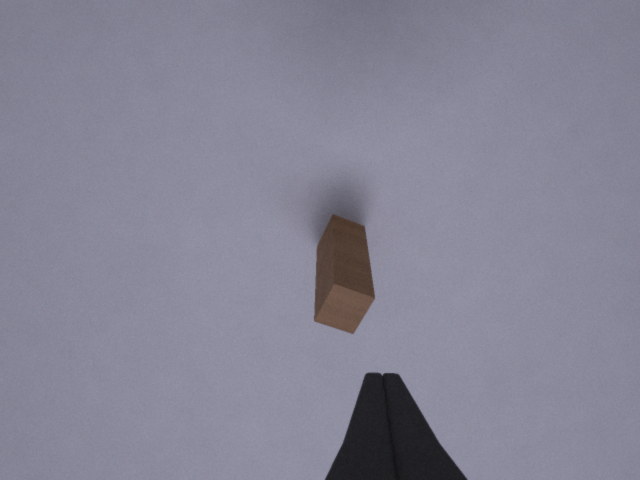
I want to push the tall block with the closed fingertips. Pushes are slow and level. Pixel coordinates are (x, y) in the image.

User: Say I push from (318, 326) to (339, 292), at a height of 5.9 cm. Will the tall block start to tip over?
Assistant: Yes.
